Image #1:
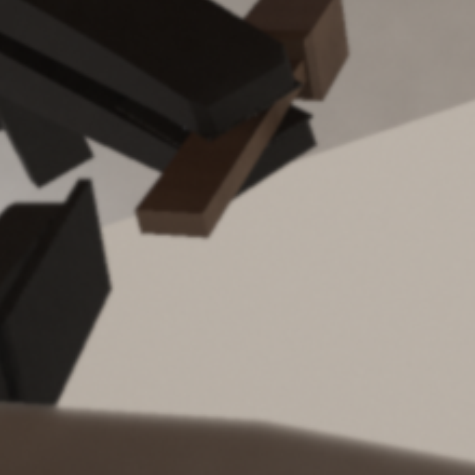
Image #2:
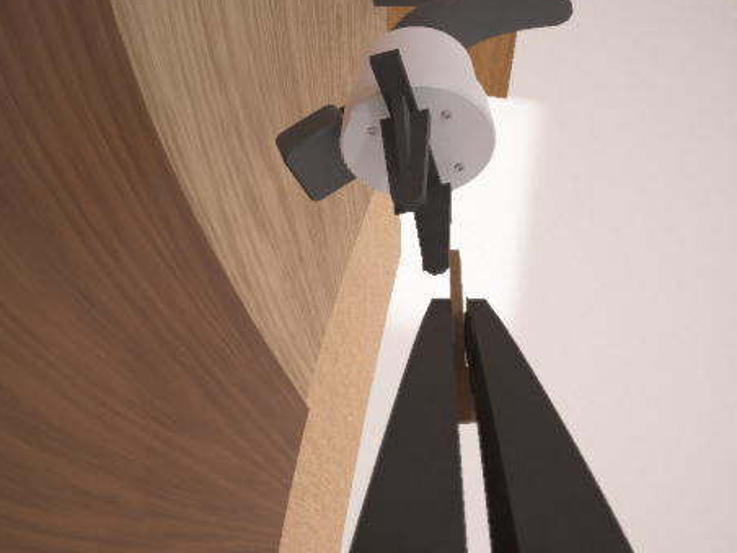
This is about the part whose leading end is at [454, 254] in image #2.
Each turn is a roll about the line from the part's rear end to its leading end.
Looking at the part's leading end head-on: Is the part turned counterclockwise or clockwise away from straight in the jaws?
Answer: Clockwise
